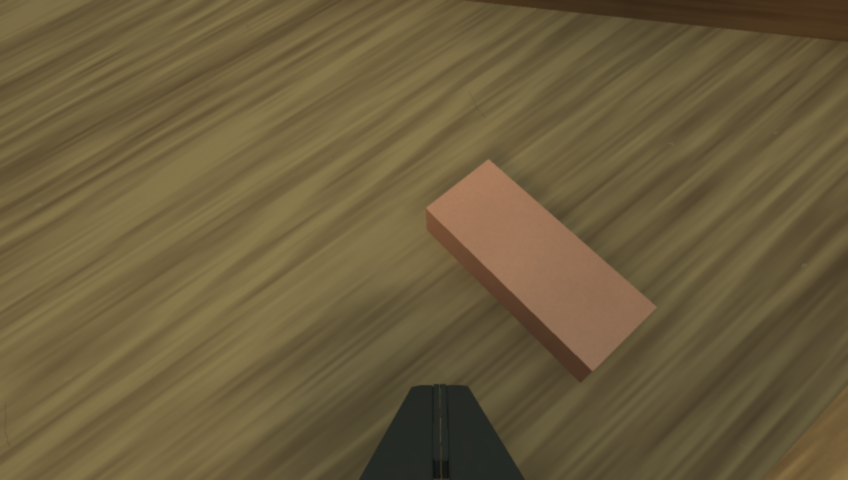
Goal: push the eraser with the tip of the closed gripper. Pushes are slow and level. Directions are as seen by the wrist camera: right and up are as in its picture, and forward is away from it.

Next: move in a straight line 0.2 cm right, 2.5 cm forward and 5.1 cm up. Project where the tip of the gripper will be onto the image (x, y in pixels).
(442, 189)

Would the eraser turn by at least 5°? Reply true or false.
true

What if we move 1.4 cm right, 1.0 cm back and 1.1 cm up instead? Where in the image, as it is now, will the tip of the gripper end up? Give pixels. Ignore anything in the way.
(503, 355)
